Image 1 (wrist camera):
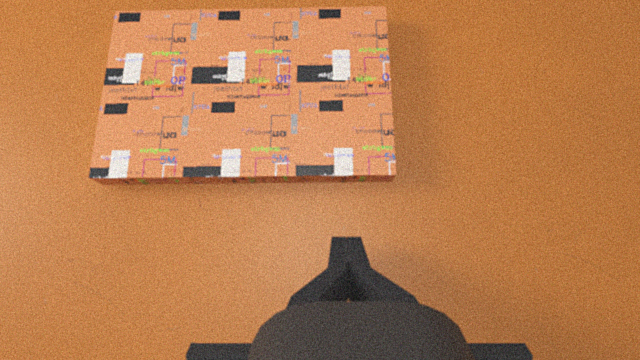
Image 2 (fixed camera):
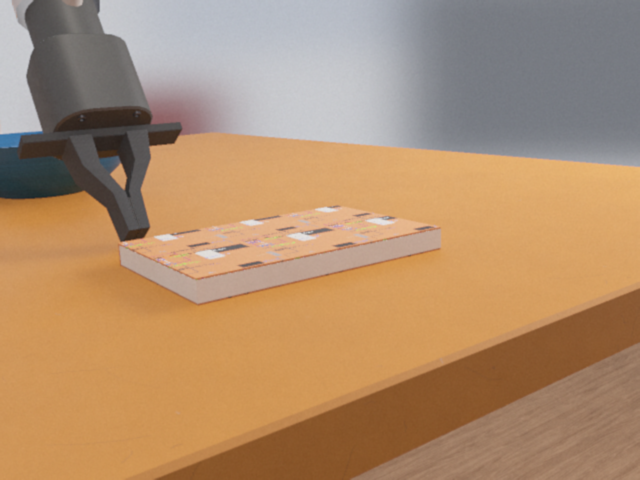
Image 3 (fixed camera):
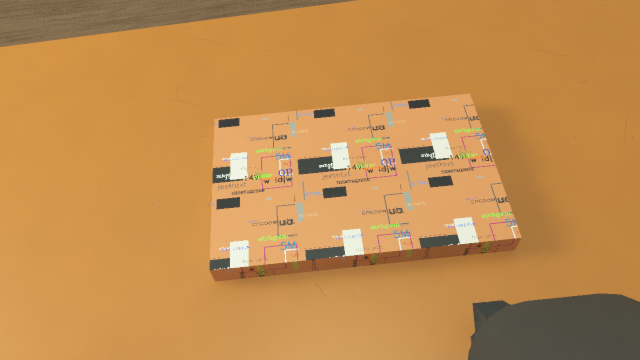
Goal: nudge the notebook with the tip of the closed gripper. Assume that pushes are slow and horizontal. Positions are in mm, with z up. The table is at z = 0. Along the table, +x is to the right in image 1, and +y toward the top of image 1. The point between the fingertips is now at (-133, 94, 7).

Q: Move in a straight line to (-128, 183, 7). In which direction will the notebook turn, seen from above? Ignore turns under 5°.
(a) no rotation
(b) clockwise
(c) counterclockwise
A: c

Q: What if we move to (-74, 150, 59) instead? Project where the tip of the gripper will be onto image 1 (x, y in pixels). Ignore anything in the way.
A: (509, 87)

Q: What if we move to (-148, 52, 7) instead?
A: (313, 352)
